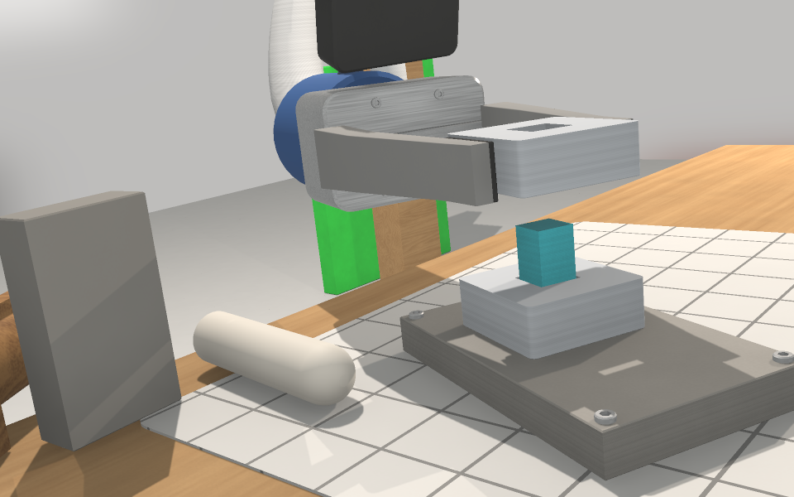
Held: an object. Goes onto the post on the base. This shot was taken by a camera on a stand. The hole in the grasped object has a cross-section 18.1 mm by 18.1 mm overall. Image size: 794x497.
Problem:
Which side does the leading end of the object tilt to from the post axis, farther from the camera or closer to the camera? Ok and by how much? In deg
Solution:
0 deg
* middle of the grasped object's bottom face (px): [542, 179]
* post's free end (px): [543, 224]
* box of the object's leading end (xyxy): [449, 164, 643, 199]
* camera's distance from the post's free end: 32.4 cm
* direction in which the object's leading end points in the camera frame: [0.11, 0.97, 0.23]
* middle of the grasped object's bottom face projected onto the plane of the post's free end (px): [545, 224]
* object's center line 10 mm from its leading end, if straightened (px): [540, 153]
